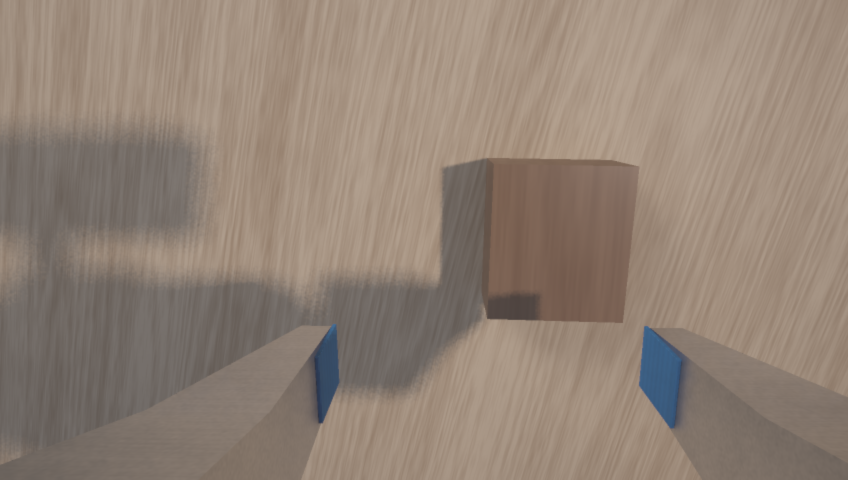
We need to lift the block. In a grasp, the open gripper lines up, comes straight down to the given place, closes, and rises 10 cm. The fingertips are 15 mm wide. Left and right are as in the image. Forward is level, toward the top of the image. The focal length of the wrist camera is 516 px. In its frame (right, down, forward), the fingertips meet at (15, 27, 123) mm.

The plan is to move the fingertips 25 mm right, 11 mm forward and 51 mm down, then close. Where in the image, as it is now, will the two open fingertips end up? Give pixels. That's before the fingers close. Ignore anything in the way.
(443, 257) and (665, 257)

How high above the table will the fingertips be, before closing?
18 mm

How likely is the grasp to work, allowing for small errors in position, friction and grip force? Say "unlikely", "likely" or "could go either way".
likely
